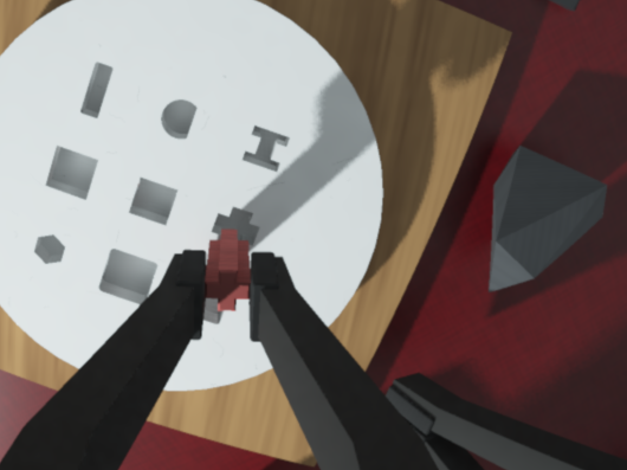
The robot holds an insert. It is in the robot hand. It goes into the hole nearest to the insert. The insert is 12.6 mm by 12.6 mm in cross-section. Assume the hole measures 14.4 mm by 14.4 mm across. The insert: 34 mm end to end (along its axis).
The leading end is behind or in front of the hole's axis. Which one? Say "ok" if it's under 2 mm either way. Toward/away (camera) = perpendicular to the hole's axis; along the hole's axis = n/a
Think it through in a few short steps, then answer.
Leading end at (228, 246), hole at (235, 229)
Gap along the axis ≈ 1.3 mm
Pushed straight in, it lands at (228, 245)
Its miss has a component of 15.9 px away from the viewer
Scale that way ≈ 2.88 px/mm
Offset = 15.9 / 2.88 = 5.5 mm
So: Behind
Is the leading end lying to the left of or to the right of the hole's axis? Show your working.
Leading end at (228, 246), hole at (235, 229)
Gap along the axis ≈ 1.3 mm
Pushed straight in, it lands at (228, 245)
Its miss has a component of 6.4 px to the left
Scale that way ≈ 3.08 px/mm
Offset = 6.4 / 3.08 = 2.1 mm
So: Left
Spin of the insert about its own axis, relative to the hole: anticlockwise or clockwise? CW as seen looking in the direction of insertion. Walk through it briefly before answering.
Across its leading end, its midline runs from (211, 246) to (246, 247)
Matched to the hole, that would run from (212, 241) to (245, 252)
So it's rolled about 18° anticlockwise
So: Anticlockwise
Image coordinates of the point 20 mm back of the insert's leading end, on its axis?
(228, 271)
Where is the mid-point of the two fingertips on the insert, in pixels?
(227, 277)
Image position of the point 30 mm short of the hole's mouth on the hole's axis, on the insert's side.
(235, 265)
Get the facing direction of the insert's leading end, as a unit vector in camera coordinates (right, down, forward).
[0.03, -0.22, 0.98]
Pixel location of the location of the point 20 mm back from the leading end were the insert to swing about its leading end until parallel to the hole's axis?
(228, 271)
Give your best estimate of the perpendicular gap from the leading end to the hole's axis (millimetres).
5.9 mm
